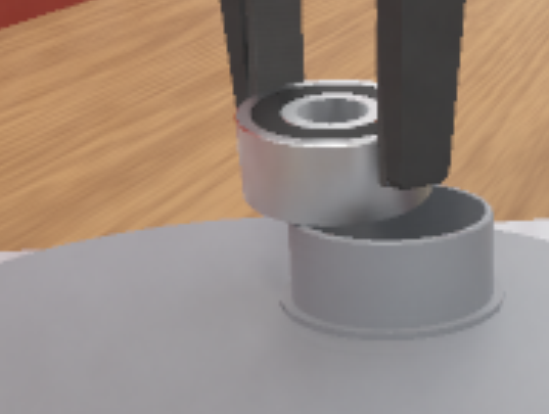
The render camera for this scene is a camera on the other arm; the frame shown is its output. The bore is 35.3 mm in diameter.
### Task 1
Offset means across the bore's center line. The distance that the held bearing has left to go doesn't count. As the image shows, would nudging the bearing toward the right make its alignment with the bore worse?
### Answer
No
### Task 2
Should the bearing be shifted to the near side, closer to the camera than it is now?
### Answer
Yes
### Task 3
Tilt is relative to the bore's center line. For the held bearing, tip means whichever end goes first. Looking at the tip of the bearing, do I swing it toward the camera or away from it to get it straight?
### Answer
Toward
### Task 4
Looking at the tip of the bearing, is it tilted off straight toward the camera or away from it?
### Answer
Away
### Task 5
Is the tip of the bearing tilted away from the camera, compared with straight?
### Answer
Yes
